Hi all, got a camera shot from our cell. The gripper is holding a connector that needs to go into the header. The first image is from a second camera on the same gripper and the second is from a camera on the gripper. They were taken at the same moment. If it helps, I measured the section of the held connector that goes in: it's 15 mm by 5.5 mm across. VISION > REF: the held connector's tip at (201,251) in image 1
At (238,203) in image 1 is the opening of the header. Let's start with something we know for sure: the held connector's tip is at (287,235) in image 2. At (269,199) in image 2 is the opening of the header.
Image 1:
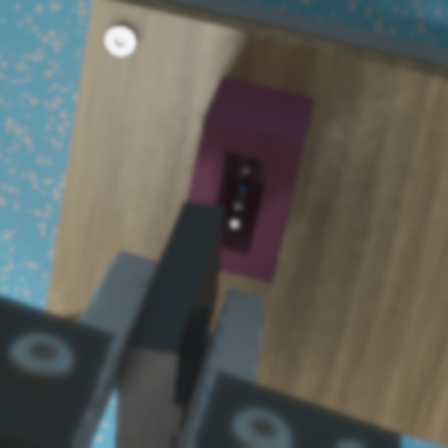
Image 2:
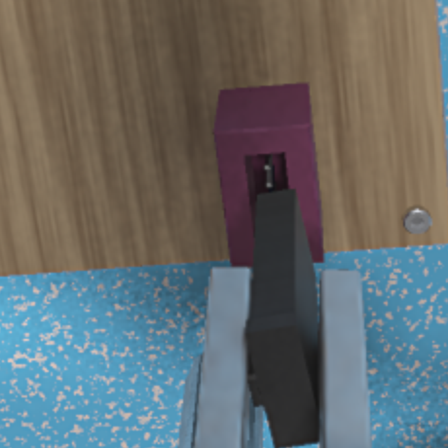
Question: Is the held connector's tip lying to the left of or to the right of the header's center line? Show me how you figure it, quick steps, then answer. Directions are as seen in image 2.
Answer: Tip at (287,235), header at (269,199)
Gap along the axis ≈ 10.1 mm
Pushed straight in, it lands at (287,192)
Its miss has a component of 17.7 px to the right
Scale that way ≈ 6.58 px/mm
Offset = 17.7 / 6.58 = 2.7 mm
Final answer: Right
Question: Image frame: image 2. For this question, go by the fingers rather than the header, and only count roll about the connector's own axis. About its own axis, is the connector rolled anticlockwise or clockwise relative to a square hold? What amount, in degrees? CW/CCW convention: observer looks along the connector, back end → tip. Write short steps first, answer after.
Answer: Across its tip, its midline runs from (268,239) to (306,232)
Square in the fingers, that would run from (267,235) to (306,236)
So it's rolled about 12° anticlockwise
Final answer: 12° anticlockwise
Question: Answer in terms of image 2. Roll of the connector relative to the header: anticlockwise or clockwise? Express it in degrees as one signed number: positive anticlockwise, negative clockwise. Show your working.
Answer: Across its tip, its midline runs from (268,239) to (306,232)
Matched to the header, that would run from (267,237) to (306,234)
So it's rolled about 6° anticlockwise
Final answer: 6
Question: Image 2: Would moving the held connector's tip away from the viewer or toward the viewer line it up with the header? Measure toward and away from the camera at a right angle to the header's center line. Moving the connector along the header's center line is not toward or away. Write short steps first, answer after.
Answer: Image 2: tip at (287,235), header at (269,199)
Image 1: tip at (201,251), header at (238,203)
Let g be the gap along the axis, d the offset away from image 2's camera, and s the offset to the right in image 2
s ≈ 2.7 mm
In image 2 it looks 4.7 mm out along the axis: 0.58 g + 0.82 d - 0.01 s = 4.7
In image 1 it looks 7.0 mm out along the axis: 0.59 g - 0.81 d - 0.03 s = 7.0
Solving: g = 10.1 mm, d = -1.4 mm
Final answer: Away
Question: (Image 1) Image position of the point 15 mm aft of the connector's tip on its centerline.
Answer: (172,334)
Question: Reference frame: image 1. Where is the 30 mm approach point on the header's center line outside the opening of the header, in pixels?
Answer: (186,365)
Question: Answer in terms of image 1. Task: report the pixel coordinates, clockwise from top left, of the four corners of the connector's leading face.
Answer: (183,199), (225,205), (217,302), (177,296)
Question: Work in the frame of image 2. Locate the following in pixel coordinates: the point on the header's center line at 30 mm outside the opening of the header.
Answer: (263,352)
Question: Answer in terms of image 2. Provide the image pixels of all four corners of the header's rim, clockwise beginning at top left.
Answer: (243,155), (285,152), (295,242), (254,245)
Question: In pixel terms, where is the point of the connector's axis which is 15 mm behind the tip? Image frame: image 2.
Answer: (286,314)
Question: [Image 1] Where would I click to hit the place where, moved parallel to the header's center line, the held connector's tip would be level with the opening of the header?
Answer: (217,205)
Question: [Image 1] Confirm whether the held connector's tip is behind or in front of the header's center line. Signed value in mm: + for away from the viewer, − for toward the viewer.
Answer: 1.4
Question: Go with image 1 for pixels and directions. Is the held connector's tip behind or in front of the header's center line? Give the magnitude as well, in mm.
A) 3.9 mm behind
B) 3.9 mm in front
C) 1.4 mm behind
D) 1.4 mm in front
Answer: C
